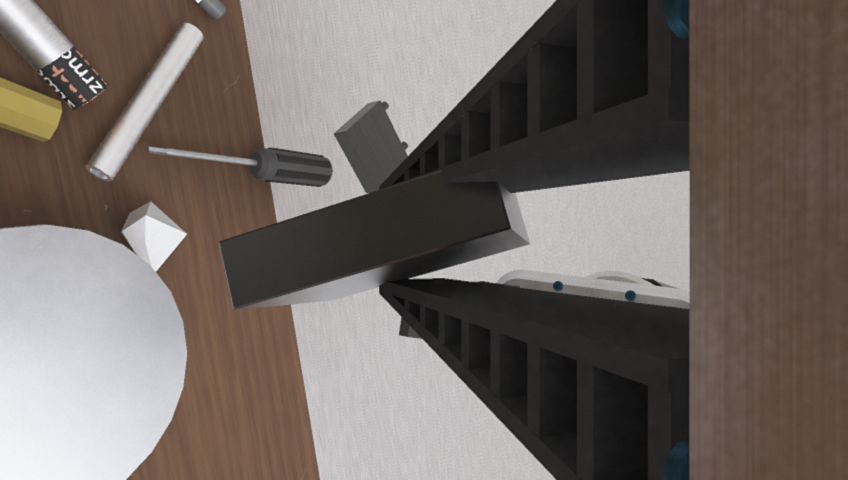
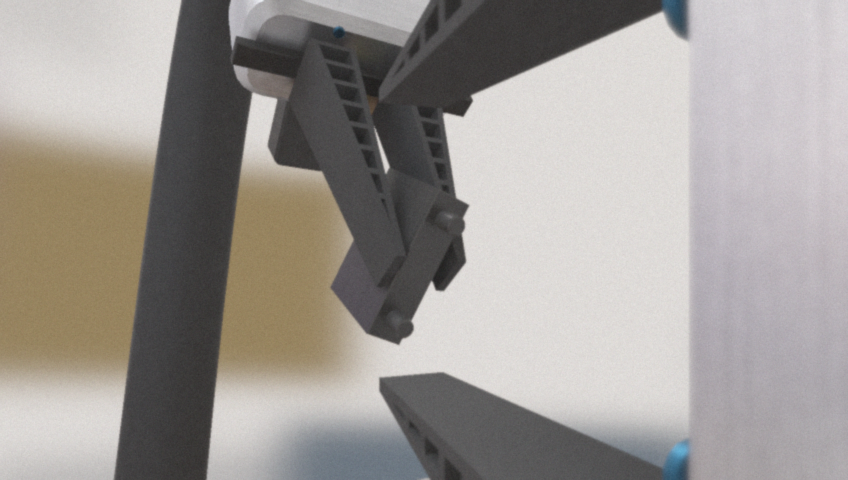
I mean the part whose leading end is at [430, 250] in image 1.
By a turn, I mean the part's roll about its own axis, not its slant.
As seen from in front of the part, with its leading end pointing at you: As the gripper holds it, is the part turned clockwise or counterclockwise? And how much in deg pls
Clockwise, 16 deg
